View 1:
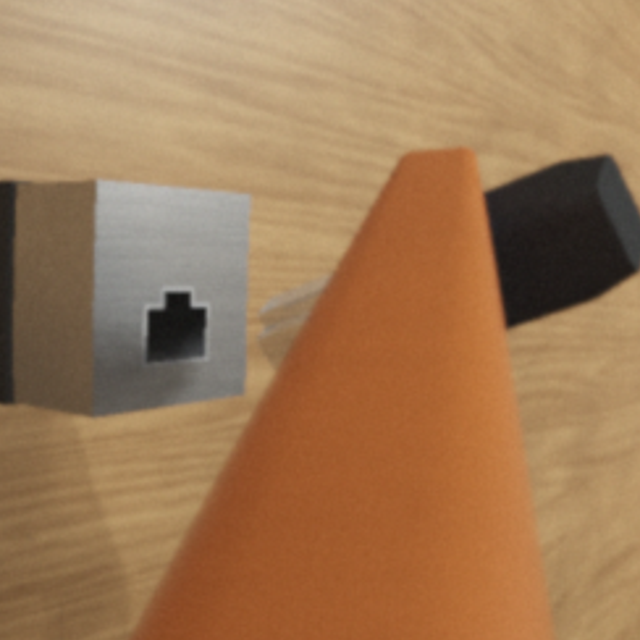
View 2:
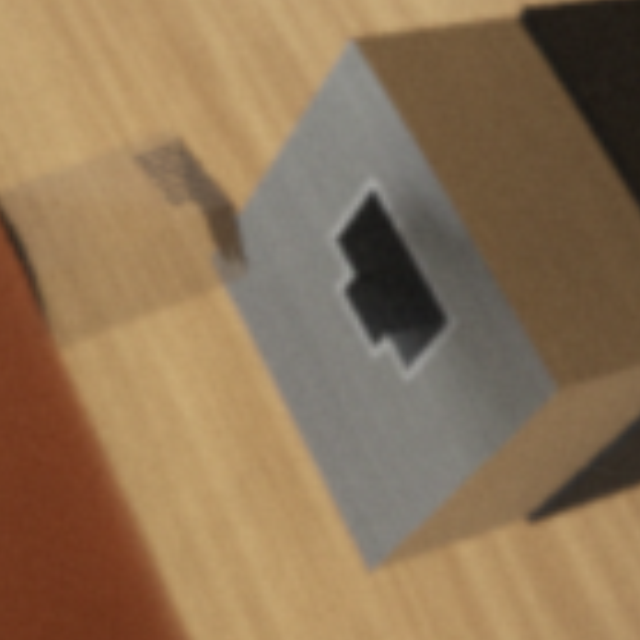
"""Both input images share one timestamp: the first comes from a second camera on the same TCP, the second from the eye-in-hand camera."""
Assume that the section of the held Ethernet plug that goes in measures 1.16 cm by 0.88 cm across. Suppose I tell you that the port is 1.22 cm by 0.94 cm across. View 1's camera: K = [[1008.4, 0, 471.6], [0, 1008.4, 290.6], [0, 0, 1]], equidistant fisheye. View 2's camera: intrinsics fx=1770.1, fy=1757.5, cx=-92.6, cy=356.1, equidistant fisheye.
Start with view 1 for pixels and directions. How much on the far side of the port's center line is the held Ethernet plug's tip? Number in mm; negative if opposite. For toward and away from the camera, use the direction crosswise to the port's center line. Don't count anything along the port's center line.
9
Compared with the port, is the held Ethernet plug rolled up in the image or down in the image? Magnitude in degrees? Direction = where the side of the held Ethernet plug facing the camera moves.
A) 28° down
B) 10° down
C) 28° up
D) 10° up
A
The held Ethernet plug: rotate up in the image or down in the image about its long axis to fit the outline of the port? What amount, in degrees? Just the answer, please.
up, 28°
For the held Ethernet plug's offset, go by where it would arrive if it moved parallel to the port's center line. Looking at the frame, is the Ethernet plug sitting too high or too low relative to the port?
Too high
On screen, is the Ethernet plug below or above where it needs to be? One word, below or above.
above
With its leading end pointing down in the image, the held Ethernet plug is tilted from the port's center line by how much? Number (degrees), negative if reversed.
21
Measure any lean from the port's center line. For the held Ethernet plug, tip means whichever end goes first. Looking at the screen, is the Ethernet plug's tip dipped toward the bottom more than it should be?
Yes
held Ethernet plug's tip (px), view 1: (284, 339)
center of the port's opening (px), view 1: (177, 333)
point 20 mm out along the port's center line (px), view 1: (293, 344)
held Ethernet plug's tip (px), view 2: (211, 199)
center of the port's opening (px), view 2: (390, 279)
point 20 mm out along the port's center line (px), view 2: (162, 332)
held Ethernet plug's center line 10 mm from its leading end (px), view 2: (84, 248)
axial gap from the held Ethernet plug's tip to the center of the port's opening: 11 mm
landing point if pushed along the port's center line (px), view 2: (336, 175)
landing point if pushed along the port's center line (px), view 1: (221, 333)
